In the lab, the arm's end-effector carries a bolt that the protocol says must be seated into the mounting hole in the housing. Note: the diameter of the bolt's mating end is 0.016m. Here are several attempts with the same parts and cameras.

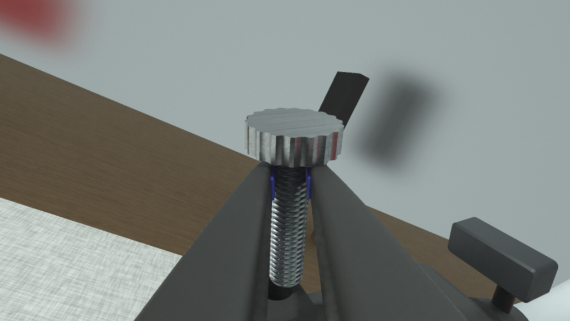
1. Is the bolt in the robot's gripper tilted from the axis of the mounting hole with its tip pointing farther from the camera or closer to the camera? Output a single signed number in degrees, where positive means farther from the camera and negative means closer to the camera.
-0.1
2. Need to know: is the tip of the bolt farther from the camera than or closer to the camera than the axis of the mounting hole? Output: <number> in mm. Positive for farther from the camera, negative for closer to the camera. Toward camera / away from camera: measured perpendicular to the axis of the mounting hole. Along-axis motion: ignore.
1.3
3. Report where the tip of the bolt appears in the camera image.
(285, 276)
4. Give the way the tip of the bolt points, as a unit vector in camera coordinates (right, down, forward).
[-0.04, 0.92, 0.40]

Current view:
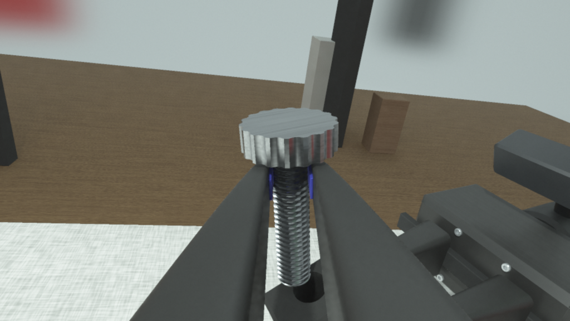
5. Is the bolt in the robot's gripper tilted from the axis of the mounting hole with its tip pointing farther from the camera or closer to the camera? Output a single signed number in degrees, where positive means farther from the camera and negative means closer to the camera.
-8.3
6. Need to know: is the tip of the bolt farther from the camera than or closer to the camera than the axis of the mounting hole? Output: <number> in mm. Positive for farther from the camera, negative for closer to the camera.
7.1
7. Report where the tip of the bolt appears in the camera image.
(294, 275)
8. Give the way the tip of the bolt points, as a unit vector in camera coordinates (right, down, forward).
[0.04, 0.91, 0.41]

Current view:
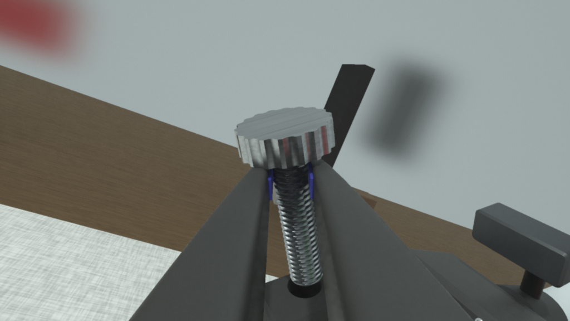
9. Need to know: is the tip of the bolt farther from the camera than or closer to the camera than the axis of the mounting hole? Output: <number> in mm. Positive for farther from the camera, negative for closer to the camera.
2.8
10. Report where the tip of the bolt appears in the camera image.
(306, 275)
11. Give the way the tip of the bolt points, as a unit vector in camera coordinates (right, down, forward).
[0.14, 0.90, 0.40]

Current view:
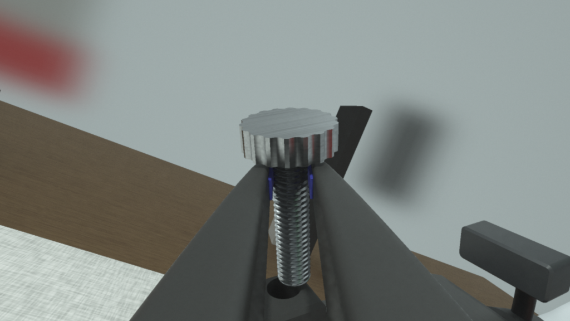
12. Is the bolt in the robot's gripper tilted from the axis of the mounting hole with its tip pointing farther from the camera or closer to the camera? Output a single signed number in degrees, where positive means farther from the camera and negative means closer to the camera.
6.6
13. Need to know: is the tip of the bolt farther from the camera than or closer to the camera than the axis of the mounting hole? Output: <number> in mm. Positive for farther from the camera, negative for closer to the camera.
3.5
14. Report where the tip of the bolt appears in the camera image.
(294, 275)
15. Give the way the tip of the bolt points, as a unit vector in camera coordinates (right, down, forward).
[0.04, 0.91, 0.41]

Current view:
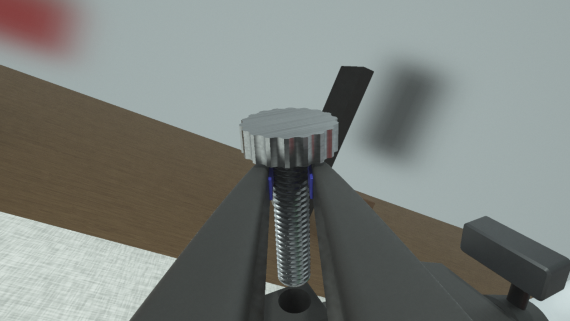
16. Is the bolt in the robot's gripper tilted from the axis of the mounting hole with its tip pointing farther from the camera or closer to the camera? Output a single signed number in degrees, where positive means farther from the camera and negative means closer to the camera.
0.0
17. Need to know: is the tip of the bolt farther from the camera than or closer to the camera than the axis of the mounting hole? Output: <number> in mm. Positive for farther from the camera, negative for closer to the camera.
0.0
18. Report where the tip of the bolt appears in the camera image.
(294, 275)
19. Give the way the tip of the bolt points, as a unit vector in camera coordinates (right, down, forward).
[0.04, 0.91, 0.41]

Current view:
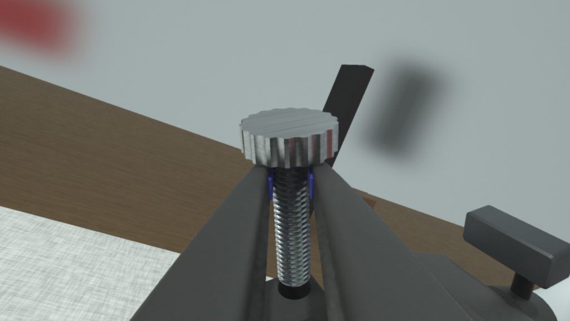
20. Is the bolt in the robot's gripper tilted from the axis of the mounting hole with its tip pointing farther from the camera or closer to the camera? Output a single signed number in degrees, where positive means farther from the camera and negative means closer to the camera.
0.0
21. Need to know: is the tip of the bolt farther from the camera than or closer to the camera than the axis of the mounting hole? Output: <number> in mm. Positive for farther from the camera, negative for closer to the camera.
0.0
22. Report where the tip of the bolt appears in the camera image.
(294, 275)
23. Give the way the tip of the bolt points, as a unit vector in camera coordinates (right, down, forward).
[0.04, 0.91, 0.41]

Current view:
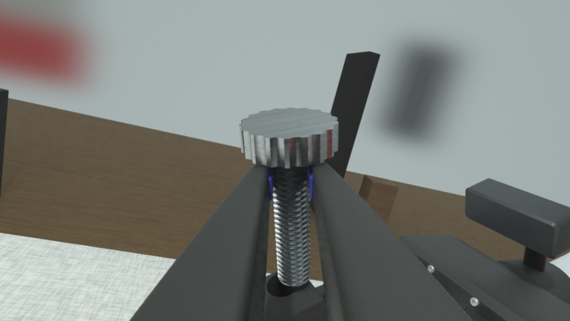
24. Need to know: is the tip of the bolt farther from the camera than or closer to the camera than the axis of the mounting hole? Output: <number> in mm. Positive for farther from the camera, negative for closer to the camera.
-0.9
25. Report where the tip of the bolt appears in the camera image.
(294, 275)
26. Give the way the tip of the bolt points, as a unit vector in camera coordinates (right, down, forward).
[0.04, 0.91, 0.41]

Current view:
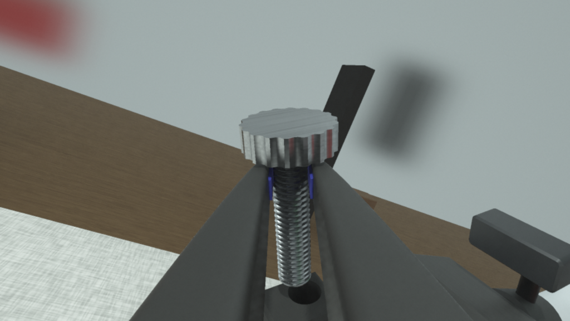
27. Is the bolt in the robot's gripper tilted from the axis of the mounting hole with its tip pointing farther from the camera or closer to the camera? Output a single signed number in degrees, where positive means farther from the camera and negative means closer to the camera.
0.0
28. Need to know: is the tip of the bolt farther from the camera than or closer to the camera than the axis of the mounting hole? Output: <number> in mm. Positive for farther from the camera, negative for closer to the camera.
0.2
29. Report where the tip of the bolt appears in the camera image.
(294, 275)
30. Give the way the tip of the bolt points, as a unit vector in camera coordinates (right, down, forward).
[0.04, 0.91, 0.41]
